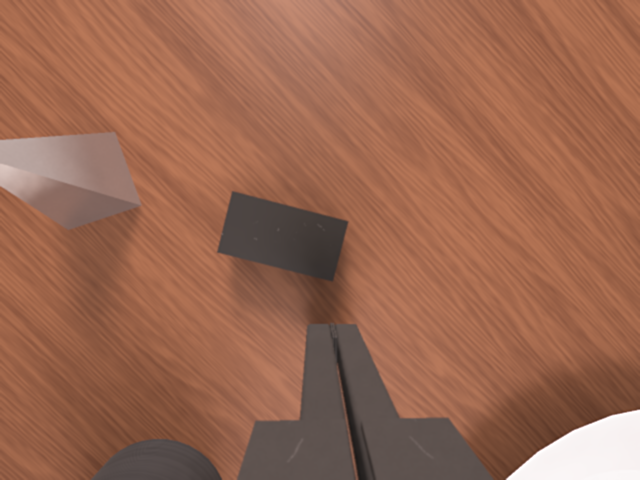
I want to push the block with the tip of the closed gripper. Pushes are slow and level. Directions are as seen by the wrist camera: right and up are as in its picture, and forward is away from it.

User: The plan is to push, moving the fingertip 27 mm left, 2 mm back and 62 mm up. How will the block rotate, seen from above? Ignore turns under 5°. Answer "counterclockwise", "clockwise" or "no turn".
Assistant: counterclockwise

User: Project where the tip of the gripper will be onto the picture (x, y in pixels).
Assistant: (283, 225)
